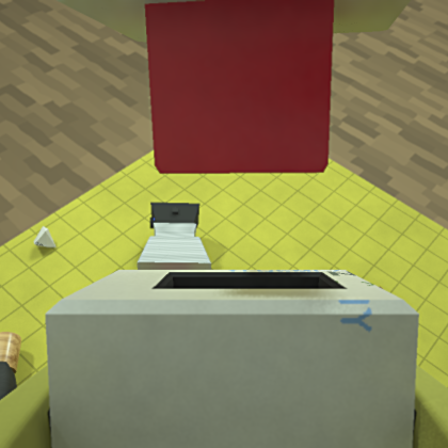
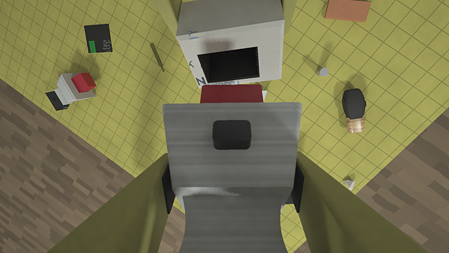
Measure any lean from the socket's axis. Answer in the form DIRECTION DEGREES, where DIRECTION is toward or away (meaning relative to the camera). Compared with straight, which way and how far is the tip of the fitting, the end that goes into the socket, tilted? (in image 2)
away 9
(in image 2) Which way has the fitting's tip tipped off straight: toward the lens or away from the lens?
Away from the lens, by 9°.
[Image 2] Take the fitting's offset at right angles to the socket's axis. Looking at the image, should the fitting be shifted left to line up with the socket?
Yes
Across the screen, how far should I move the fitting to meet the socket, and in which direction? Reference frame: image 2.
0.6 mm to the left
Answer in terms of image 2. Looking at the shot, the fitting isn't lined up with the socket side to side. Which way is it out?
Right
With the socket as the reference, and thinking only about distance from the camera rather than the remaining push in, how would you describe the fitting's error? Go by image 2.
Further from the camera than the target
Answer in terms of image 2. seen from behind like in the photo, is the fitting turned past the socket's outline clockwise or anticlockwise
clockwise
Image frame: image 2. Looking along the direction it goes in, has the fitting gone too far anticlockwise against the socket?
No
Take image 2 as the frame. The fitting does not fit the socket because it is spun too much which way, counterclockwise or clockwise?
clockwise
